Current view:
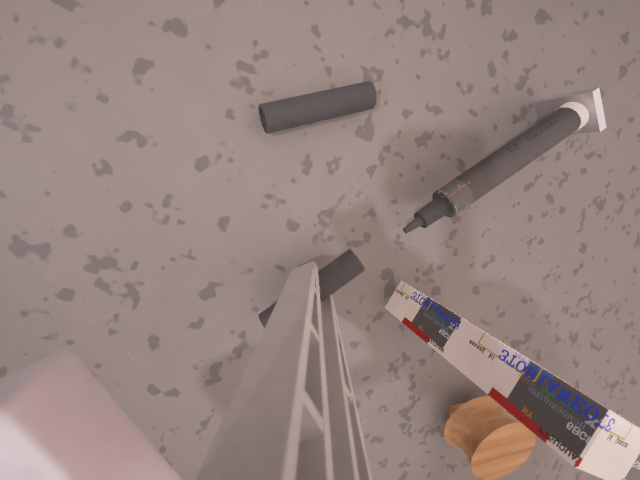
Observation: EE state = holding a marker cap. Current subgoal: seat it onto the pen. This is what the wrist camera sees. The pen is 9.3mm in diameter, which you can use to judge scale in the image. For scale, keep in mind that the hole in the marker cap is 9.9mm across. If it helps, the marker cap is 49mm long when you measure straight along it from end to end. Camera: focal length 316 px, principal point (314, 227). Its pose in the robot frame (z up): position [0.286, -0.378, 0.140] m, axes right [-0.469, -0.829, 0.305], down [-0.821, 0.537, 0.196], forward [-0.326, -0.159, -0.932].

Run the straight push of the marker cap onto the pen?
Not yet. Tilt the marker cap's tail end 6° toward the viewer, pivoting on its leading end. Move the marker cap 0.0015 m toward the bottom of the picture and 0.0005 m toward the viewer. Then guide it straight on.
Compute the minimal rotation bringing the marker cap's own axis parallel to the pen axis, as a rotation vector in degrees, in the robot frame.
[5, 0, -4]
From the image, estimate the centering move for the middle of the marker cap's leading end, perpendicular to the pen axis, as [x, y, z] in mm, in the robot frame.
[-1.1, 0.0, 1.2]
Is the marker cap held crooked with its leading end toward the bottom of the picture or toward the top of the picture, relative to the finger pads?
Up
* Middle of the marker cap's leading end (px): (357, 259)
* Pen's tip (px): (404, 231)
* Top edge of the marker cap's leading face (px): (349, 248)
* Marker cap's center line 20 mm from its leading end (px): (320, 285)
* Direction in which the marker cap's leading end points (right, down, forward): [0.81, -0.58, 0.06]
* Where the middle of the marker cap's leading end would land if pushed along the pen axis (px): (402, 228)
